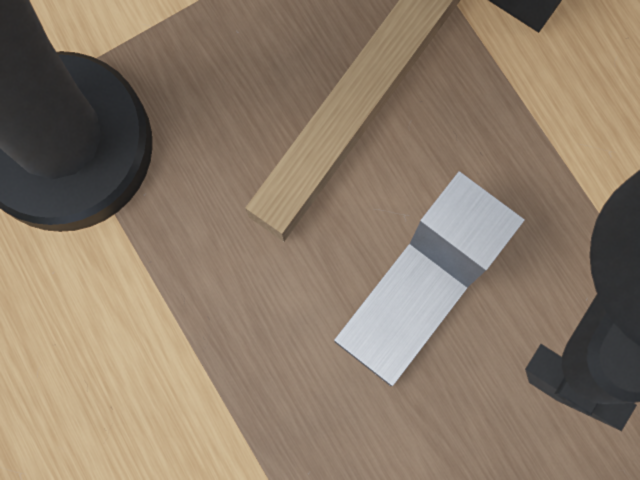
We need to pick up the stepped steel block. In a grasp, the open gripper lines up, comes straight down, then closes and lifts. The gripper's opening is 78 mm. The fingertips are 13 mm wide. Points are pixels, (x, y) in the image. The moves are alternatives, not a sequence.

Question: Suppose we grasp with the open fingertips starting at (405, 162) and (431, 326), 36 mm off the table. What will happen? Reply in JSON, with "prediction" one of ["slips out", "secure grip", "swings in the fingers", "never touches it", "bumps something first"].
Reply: {"prediction": "slips out"}

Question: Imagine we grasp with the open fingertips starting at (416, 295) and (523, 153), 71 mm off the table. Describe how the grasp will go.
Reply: The fingers miss it, and close on air.

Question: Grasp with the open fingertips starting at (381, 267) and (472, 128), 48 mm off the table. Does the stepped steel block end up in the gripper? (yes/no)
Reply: yes

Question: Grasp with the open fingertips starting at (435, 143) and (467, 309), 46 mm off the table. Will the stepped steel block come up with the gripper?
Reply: Yes

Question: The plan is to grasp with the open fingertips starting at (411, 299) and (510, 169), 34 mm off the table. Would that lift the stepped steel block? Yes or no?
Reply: Yes

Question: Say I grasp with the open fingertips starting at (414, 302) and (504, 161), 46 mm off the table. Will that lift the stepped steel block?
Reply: Yes

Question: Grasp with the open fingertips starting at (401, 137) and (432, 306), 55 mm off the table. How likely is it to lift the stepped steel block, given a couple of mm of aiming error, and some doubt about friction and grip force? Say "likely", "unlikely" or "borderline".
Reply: unlikely

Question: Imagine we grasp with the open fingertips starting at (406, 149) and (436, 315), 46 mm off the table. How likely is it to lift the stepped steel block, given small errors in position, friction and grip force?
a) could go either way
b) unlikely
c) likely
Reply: b

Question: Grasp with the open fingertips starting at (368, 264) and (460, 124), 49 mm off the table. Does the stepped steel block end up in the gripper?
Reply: No.

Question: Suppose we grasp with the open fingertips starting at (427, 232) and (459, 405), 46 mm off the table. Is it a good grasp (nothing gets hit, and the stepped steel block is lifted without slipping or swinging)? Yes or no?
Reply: No
